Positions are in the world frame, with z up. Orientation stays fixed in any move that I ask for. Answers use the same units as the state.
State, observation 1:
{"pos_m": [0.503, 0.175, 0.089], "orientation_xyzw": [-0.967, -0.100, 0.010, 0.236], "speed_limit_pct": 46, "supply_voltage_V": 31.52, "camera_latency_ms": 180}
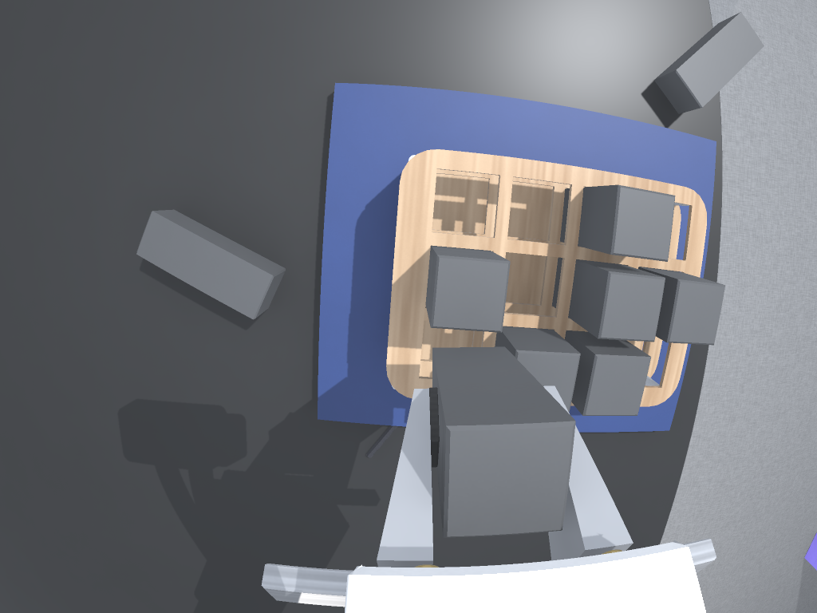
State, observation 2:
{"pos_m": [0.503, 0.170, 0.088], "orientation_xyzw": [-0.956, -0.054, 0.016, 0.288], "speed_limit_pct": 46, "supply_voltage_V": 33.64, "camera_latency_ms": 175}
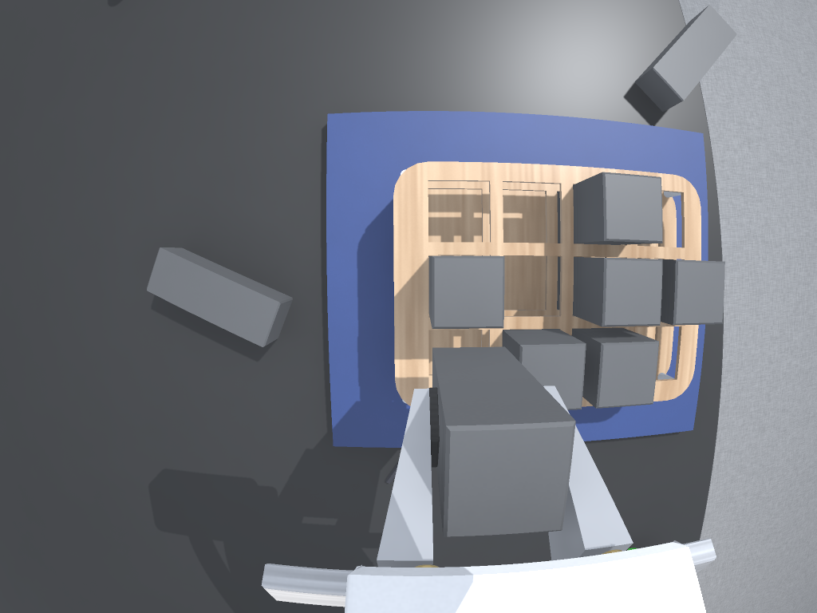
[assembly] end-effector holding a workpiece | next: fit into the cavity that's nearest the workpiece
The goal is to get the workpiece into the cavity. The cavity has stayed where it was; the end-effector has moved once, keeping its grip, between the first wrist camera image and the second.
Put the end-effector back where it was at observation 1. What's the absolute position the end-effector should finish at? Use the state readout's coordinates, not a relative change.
[0.503, 0.175, 0.089]
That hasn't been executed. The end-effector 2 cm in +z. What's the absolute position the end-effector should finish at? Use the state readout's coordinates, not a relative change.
[0.503, 0.170, 0.108]
